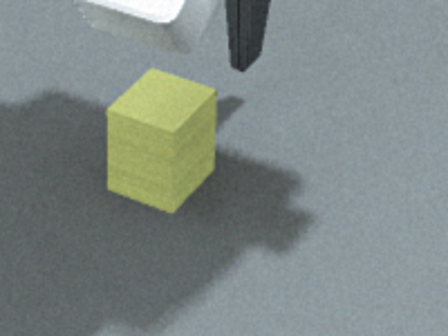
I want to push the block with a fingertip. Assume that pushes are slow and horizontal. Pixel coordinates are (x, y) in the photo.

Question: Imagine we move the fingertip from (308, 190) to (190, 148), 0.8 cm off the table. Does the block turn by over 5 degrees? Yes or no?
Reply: Yes
